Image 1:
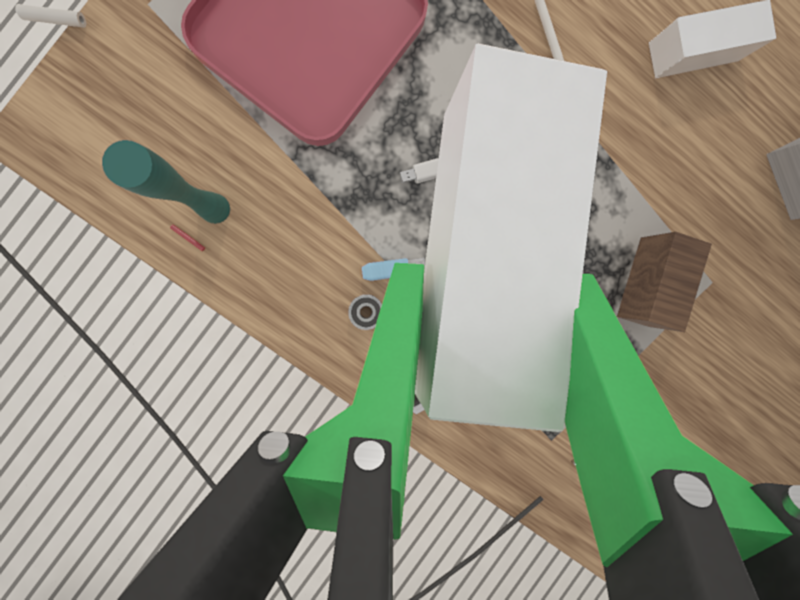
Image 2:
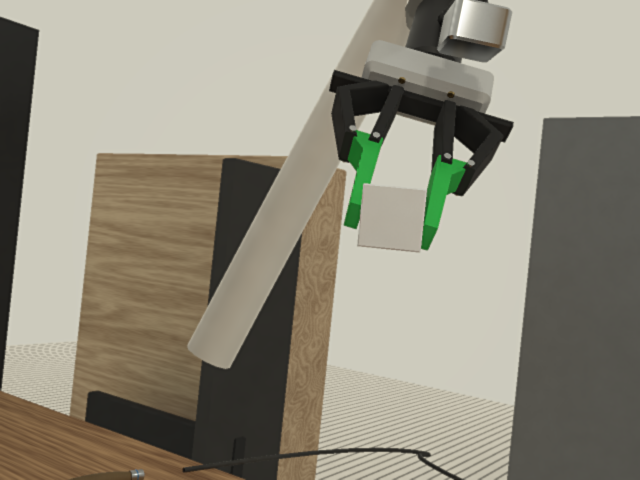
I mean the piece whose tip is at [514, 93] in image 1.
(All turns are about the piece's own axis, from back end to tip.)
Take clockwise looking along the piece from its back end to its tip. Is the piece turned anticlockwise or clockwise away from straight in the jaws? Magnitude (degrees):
11 degrees clockwise
